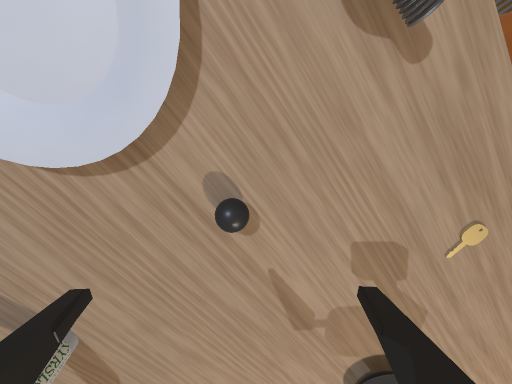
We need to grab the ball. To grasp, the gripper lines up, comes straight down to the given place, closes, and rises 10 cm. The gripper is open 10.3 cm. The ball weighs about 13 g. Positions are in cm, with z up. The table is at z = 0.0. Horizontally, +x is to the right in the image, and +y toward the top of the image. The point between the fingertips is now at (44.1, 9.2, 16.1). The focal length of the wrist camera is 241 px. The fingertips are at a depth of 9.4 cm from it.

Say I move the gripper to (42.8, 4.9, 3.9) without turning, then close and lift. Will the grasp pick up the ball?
No.

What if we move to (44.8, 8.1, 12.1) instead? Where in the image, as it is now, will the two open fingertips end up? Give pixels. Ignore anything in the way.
(152, 251) and (336, 250)

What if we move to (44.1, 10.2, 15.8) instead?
(89, 265) and (358, 264)

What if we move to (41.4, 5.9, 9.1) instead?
(125, 250) and (271, 249)

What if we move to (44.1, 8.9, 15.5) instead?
(102, 286) and (350, 284)
